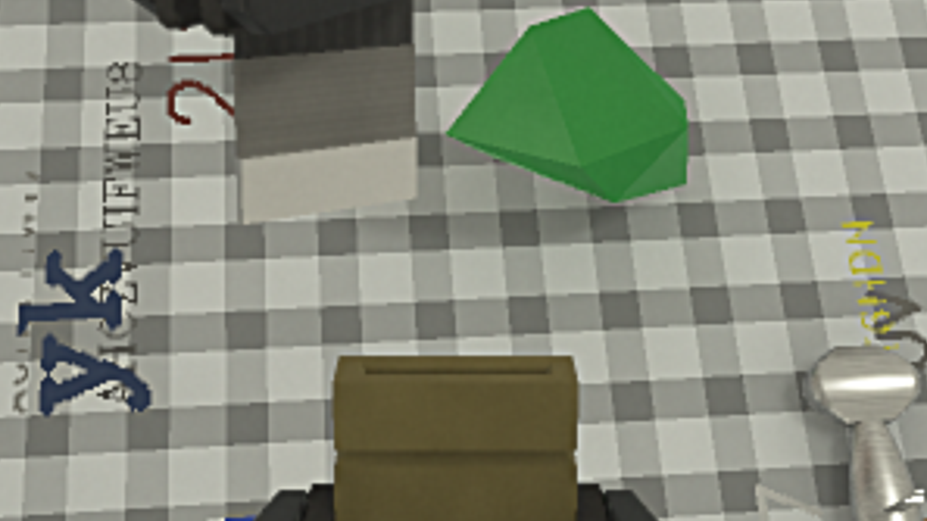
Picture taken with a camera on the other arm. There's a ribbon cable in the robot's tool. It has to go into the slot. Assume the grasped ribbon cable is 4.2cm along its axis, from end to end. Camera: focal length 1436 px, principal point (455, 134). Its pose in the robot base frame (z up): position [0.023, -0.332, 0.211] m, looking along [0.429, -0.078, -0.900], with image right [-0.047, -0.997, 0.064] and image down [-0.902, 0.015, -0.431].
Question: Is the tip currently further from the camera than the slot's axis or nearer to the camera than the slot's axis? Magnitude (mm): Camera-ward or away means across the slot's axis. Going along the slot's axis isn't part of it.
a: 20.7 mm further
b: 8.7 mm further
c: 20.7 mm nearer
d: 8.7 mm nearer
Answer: d
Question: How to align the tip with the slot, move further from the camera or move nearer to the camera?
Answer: Further
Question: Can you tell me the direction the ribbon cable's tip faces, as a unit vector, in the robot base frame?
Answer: [-0.80, 0.00, -0.60]
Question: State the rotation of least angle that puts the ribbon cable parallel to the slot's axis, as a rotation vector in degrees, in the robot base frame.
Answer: [0, 0, 0]
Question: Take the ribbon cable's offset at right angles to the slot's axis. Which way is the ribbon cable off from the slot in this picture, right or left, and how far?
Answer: Left, 8.2 mm
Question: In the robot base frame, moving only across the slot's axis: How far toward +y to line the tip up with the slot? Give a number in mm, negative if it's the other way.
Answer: -8.6
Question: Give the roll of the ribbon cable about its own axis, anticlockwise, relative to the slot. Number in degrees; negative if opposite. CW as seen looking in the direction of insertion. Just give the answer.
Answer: +33
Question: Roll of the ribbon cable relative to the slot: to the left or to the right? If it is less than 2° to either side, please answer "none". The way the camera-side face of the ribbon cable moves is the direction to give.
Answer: Right
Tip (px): (330, 209)
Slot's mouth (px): (455, 368)
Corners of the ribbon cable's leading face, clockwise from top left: (237, 222), (410, 196), (416, 198), (243, 224)
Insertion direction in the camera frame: [0.00, 0.98, 0.19]
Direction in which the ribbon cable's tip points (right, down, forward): [0.00, 0.98, 0.19]
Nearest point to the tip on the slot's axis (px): (455, 177)
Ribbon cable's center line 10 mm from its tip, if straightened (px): (327, 51)
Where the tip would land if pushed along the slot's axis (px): (333, 418)
